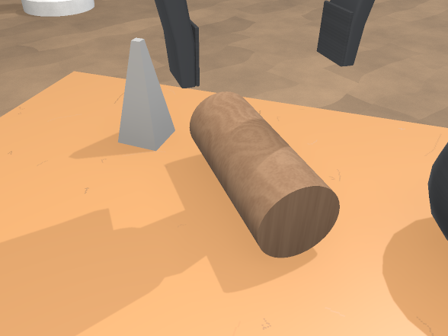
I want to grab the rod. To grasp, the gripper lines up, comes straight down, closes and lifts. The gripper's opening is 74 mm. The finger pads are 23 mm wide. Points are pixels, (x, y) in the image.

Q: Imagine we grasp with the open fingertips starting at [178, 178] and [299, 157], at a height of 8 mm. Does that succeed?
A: Yes
